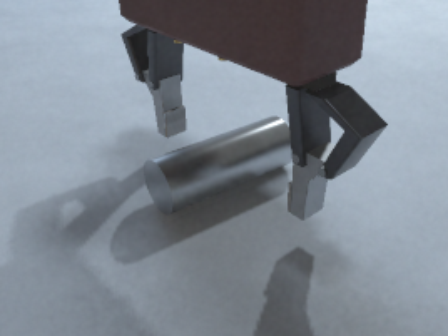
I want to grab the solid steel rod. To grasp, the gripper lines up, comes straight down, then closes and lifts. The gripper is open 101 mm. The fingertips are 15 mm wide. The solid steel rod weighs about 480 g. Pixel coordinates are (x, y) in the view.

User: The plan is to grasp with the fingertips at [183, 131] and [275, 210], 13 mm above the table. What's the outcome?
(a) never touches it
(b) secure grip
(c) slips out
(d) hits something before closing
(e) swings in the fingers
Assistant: b
